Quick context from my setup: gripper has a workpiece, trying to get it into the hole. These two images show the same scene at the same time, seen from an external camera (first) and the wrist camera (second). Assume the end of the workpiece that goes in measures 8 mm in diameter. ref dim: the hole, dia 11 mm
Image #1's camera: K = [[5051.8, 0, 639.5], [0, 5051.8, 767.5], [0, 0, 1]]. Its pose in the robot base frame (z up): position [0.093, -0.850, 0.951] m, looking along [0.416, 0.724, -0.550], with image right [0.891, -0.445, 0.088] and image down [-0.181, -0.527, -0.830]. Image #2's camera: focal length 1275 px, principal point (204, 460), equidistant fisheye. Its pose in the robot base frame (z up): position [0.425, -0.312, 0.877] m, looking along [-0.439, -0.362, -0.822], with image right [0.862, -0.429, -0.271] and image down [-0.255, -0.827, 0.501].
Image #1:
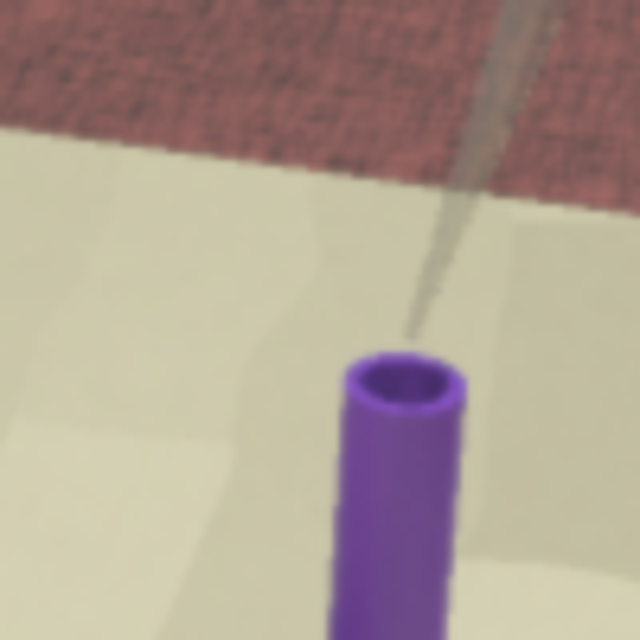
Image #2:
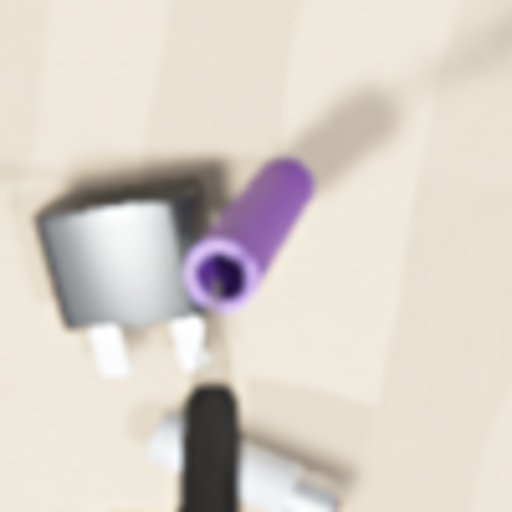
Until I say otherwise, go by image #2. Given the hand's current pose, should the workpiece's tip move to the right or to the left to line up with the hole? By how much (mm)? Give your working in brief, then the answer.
Tip at (214, 283), hole at (221, 277)
Gap along the axis ≈ 5.4 mm
Pushed straight in, it lands at (221, 273)
Its miss has a component of 0.2 px to the right
Scale that way ≈ 4.94 px/mm
Offset = 0.2 / 4.94 = 0.0 mm
=> 0.0 mm
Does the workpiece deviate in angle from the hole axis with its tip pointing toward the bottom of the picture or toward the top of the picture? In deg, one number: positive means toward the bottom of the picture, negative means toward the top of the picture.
3
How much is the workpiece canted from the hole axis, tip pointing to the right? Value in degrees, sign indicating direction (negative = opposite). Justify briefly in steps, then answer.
Tip at (214, 283)
50 mm back along its center line: (212, 393)
If it were straight, that would be at (131, 403)
The difference has a component of 78.1 px to the right
At about 6.09 px/mm, that's 78.1 / 6.09 = 12.8 mm
Its rear end leans asin(12.8 / 50) = 15° that way, so its tip points to the left
=> -15
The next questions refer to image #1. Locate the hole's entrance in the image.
(405, 382)
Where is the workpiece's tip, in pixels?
(408, 339)
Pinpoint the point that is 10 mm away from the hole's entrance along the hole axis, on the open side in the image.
(410, 309)
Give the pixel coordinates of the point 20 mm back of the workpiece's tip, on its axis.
(462, 194)
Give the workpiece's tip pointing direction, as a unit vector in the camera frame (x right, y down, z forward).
[-0.34, 0.81, 0.47]
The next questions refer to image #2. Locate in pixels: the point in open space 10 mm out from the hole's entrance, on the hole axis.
(208, 297)
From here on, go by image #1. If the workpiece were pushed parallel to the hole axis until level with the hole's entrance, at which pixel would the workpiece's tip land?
(405, 378)
